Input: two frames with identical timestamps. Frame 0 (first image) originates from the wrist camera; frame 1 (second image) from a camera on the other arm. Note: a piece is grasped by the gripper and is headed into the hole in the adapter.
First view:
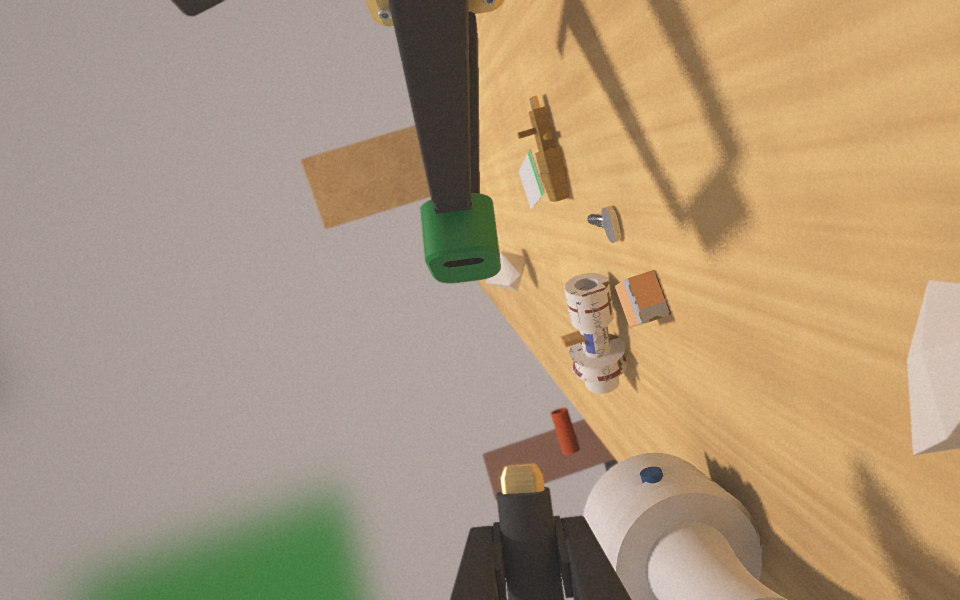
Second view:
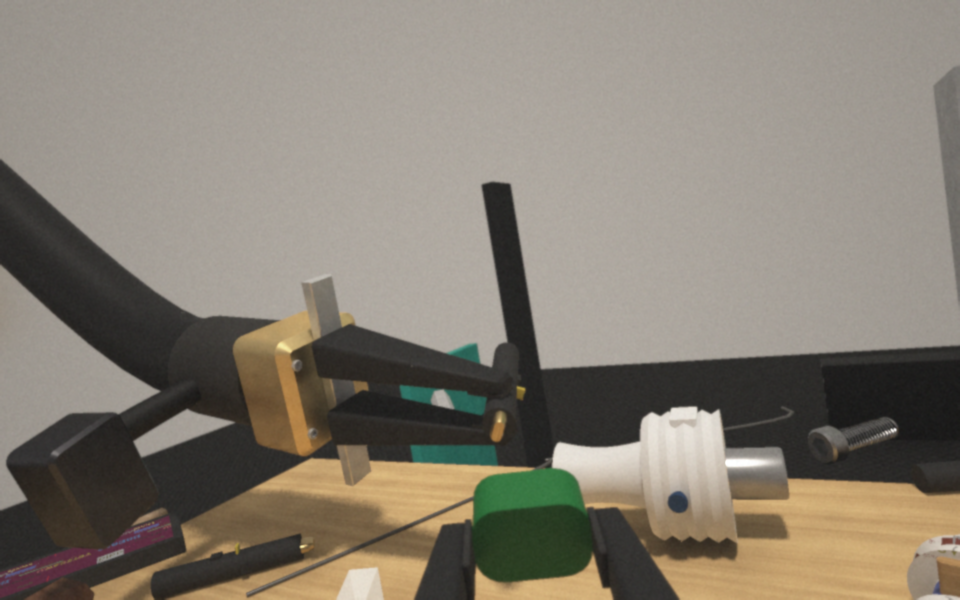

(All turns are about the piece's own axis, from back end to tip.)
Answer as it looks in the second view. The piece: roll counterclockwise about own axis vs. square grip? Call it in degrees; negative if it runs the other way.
-20

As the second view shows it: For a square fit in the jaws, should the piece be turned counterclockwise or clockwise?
counterclockwise

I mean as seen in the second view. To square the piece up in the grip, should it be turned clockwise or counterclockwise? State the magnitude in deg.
20° counterclockwise

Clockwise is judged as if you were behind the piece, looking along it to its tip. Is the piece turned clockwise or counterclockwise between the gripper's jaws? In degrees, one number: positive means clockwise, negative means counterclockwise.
-20
